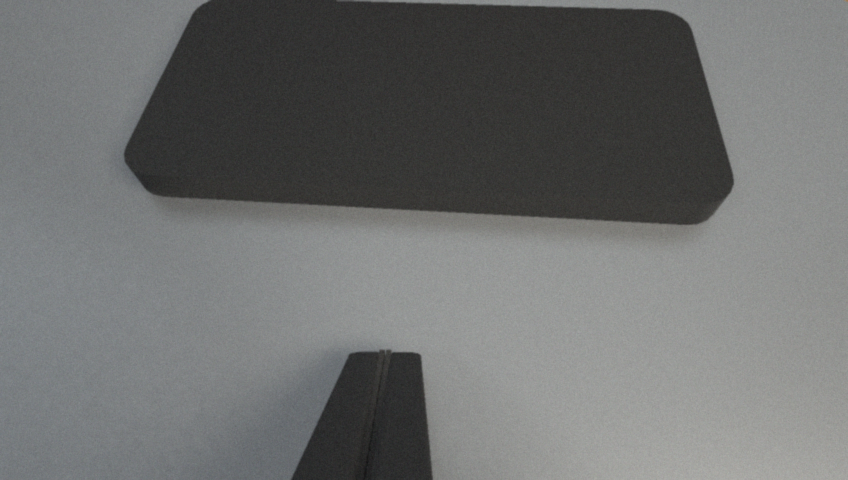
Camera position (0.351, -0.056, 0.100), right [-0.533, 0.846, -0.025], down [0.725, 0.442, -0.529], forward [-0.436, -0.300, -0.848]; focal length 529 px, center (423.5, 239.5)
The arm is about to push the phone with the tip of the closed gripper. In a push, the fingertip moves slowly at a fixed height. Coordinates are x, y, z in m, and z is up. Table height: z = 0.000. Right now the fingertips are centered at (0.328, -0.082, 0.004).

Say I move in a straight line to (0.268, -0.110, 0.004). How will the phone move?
It slides along with almost no turn.

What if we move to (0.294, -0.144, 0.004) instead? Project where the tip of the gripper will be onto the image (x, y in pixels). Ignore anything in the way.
(257, 121)
